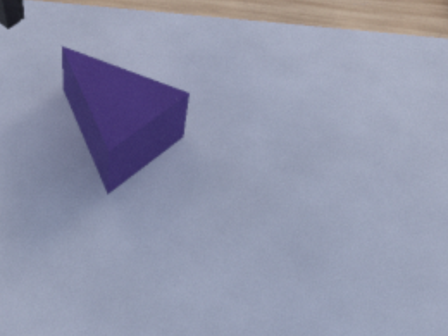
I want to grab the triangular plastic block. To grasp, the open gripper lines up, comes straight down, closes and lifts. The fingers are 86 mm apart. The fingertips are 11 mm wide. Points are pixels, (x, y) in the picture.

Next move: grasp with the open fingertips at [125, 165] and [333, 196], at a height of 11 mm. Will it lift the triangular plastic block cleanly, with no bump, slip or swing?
No.
